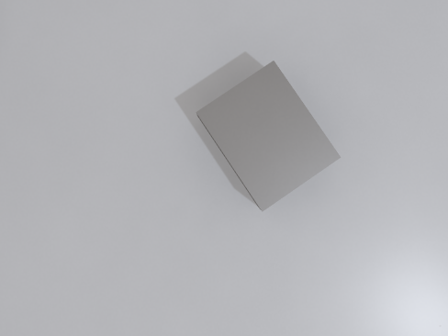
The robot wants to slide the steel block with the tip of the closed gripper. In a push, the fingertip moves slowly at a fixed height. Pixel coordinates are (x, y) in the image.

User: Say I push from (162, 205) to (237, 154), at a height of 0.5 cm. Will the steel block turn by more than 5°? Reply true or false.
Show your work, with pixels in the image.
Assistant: In the image, it goes mostly right.
The center of mass is at (265, 135).
The push's line passes through the center of mass.
Pushing right, through the center of mass, slides it with almost no turn.
Answer: false
